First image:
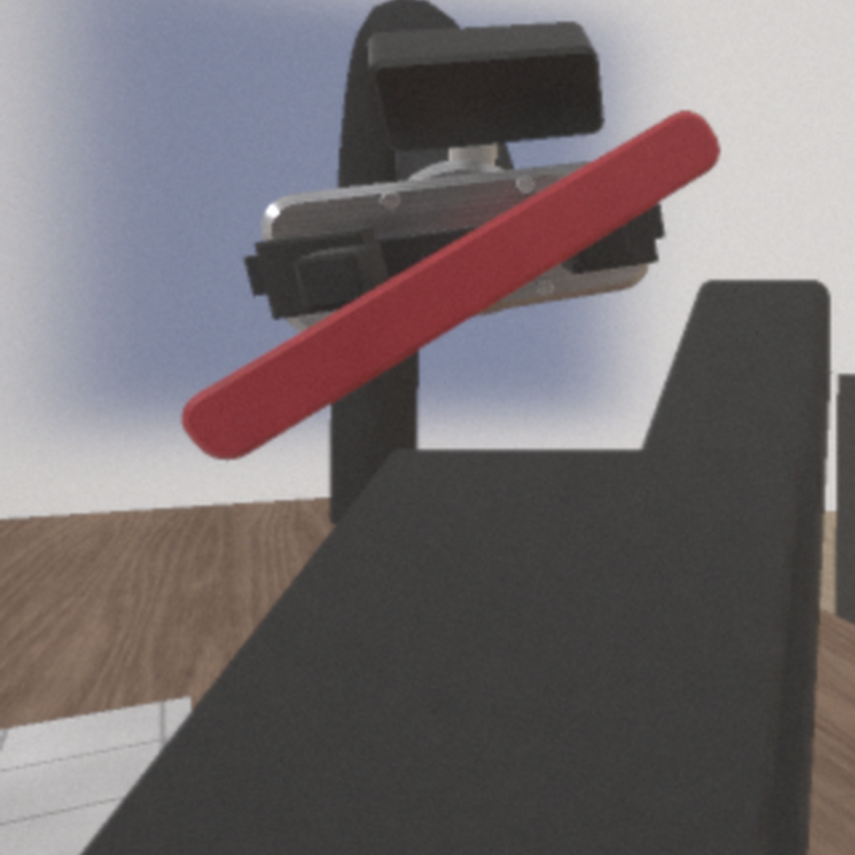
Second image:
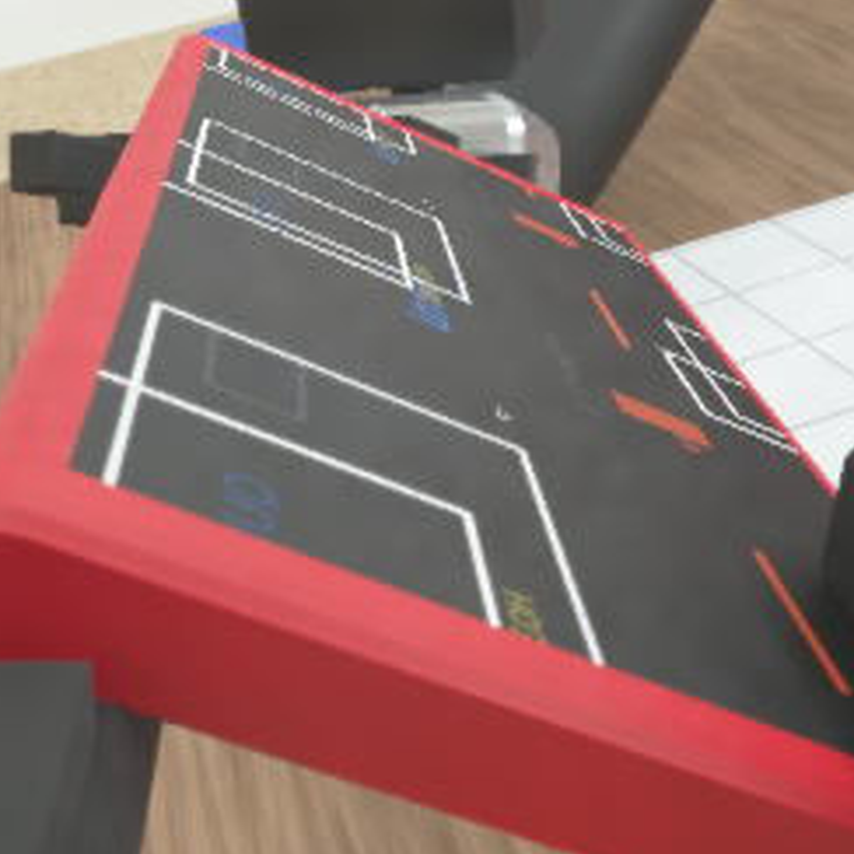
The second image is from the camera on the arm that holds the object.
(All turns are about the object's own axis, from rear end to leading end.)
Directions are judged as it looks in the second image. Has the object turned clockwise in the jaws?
yes
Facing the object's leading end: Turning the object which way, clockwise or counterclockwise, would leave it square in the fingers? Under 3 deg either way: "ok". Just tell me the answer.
clockwise
